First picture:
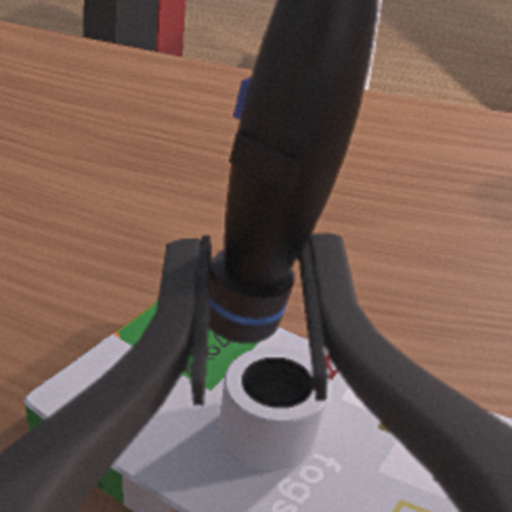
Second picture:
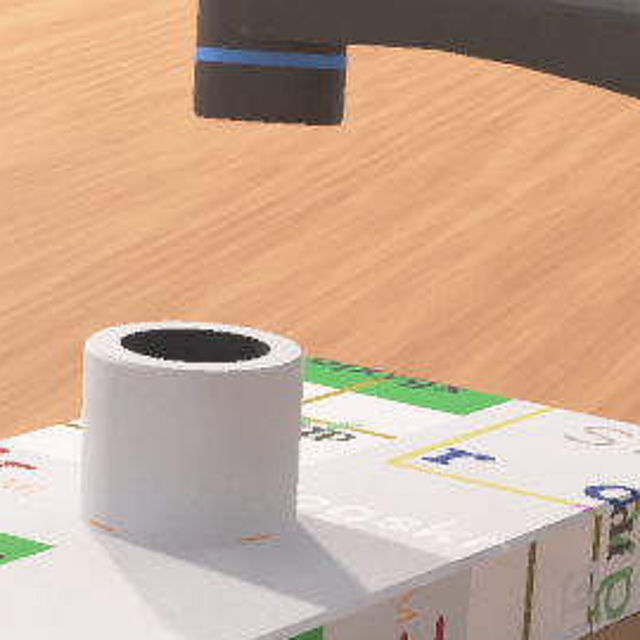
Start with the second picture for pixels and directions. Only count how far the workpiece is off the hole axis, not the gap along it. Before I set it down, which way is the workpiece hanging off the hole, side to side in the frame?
Right

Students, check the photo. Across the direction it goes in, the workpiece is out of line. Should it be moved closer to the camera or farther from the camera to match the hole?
Farther

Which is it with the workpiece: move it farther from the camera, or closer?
Move it farther from the camera, 10 mm.

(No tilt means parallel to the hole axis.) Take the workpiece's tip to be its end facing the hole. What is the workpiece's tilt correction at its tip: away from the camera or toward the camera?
The tip needs 7° away from the camera.
